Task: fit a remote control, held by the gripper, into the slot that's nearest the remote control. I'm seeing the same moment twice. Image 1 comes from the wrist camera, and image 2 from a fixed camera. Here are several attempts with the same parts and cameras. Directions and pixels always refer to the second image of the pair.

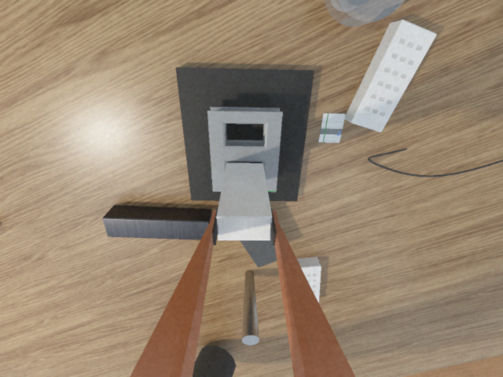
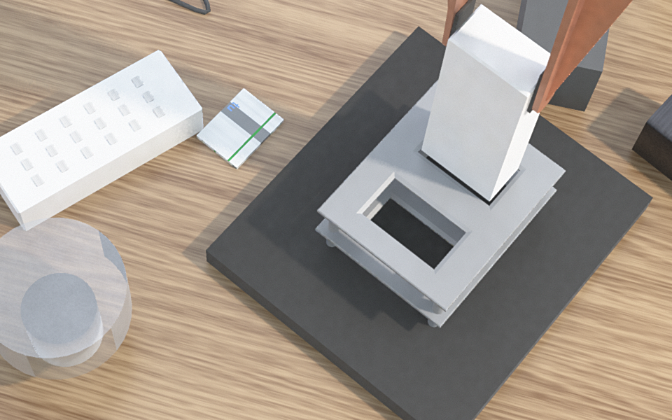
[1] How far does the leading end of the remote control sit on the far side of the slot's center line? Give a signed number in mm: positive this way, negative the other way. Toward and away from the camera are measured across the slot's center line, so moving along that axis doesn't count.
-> 0

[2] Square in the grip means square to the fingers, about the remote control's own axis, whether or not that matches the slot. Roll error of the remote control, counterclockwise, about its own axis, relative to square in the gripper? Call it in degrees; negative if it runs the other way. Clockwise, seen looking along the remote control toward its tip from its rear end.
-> 0

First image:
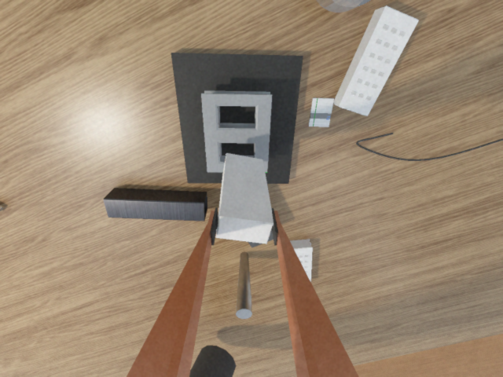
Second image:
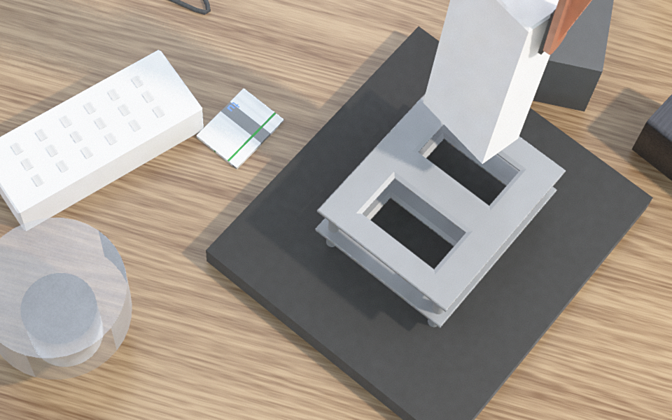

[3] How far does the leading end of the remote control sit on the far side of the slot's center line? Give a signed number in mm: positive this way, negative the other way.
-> 5

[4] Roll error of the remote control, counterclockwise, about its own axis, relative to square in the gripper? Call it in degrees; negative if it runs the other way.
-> -11

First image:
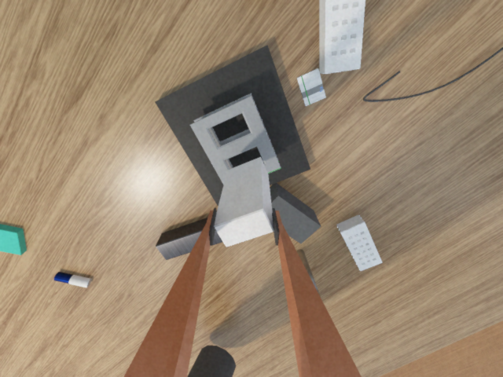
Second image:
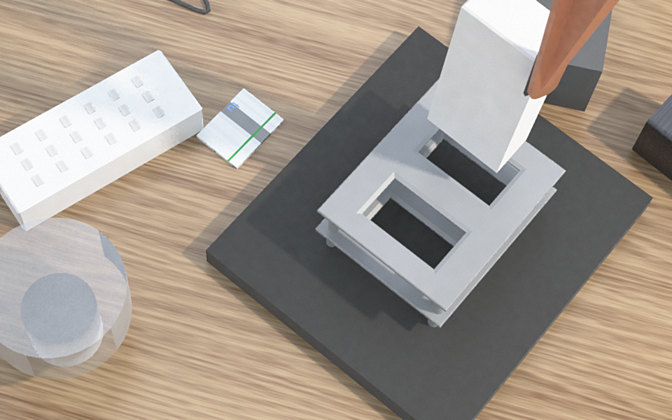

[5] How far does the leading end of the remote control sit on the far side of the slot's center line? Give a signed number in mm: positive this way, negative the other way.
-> 3

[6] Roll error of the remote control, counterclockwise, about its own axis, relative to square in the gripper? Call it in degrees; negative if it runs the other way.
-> 25

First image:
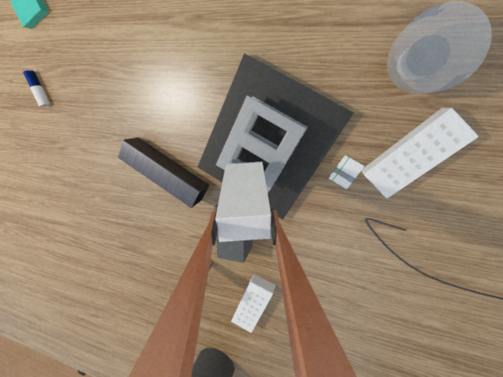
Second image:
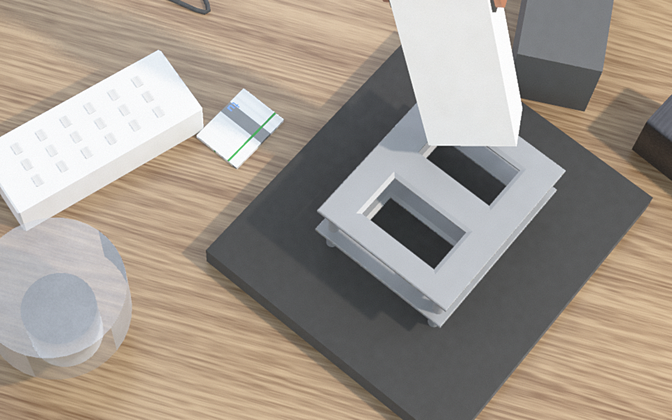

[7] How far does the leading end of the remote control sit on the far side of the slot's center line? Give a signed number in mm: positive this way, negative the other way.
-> 5

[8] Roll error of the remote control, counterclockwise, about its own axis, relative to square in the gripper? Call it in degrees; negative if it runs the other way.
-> 5

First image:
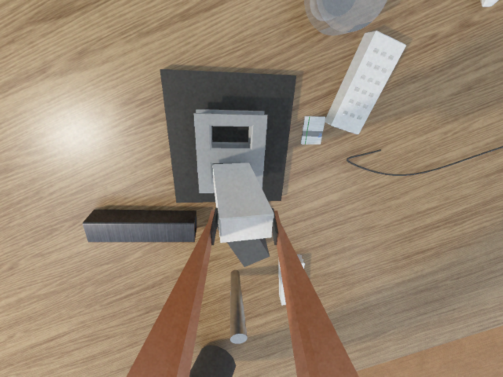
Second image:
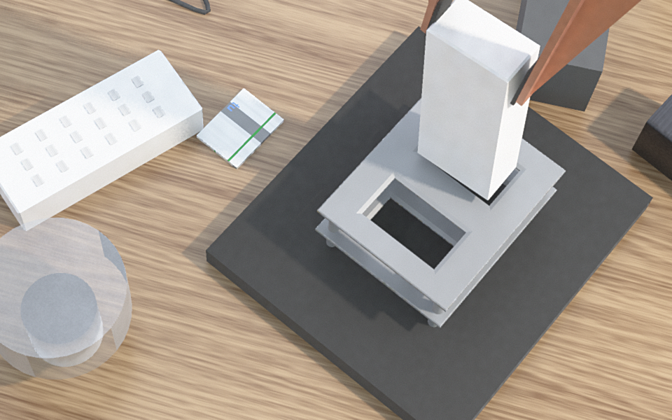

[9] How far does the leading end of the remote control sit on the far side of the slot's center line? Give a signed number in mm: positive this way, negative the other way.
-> -3

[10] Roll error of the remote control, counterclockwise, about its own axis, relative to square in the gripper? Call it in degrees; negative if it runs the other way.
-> -1
